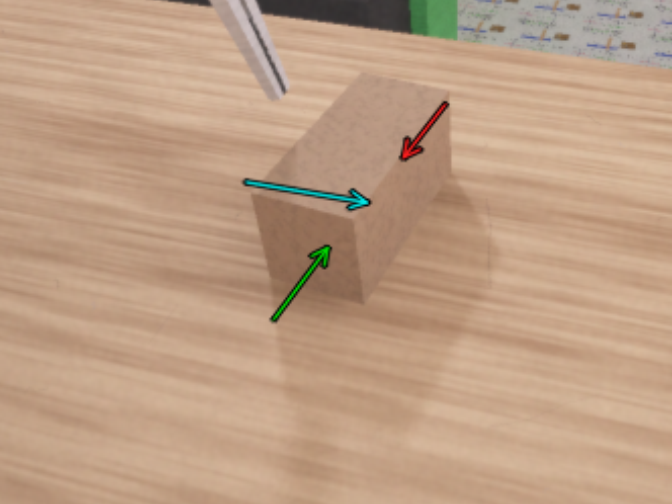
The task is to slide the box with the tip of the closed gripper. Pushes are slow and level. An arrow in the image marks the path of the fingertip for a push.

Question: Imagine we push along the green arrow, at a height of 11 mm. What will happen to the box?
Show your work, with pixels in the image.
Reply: The push goes from (273, 319) to (327, 247).
In the image, it goes mostly up.
The center of mass is at (362, 180). Projected to the push's height, it's at (365, 200).
The push's line passes through the center of mass.
Pushing up, through the center of mass, slides it with almost no turn.
Answer: It slides along with almost no turn.
